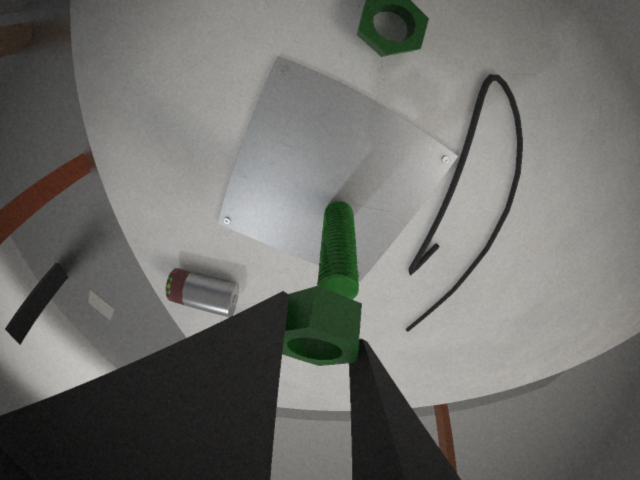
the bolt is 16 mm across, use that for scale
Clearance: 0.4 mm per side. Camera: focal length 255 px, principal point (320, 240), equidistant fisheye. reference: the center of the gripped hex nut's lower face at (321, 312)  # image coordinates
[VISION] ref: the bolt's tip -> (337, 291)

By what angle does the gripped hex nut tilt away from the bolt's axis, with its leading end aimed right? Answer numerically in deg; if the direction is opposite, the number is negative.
+5.3

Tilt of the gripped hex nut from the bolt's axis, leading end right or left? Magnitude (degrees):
right, 5.3°

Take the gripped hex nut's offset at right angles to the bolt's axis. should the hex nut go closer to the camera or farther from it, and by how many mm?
farther from the camera, 2.4 mm

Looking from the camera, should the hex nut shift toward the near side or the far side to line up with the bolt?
Far side

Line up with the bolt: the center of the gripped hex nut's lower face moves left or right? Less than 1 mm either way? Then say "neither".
right

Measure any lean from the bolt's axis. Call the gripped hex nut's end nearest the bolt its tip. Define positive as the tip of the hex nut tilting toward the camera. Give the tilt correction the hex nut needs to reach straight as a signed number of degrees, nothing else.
-6.8

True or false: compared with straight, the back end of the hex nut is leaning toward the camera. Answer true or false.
false
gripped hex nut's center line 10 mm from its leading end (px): (316, 339)
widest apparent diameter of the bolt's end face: 40 px
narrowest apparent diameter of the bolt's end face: 27 px
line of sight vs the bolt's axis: 47.7°
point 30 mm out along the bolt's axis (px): (335, 366)
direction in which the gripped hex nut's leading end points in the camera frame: [0.16, -0.67, 0.72]
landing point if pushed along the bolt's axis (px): (323, 286)
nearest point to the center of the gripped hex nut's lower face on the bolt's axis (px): (337, 317)
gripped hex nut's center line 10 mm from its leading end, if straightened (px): (319, 337)
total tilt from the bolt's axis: 8.6°
